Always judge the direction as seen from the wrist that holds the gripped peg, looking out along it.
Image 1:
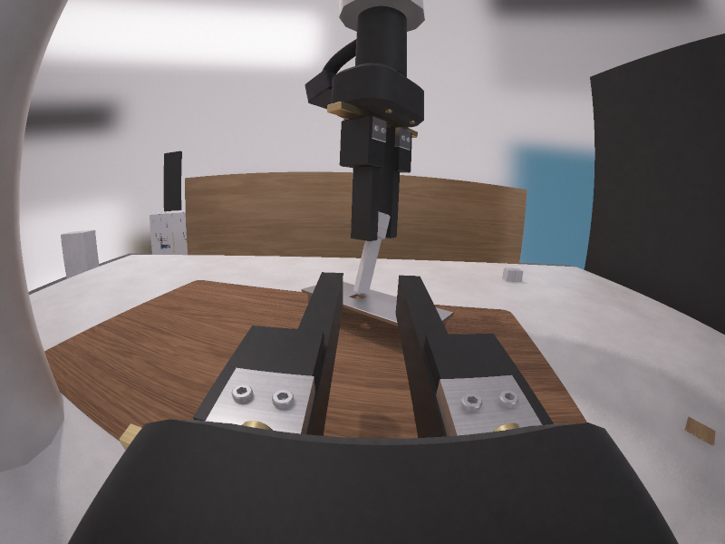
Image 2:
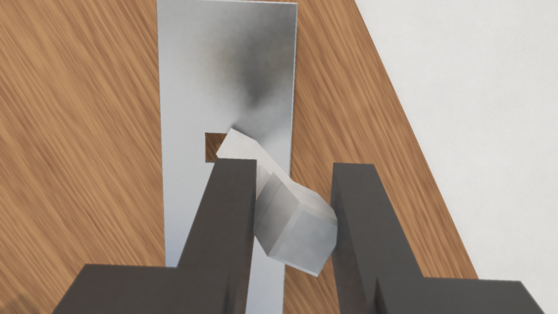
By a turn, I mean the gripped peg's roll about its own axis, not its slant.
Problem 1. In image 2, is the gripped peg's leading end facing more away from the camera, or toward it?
away

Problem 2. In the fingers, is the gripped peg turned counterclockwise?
no
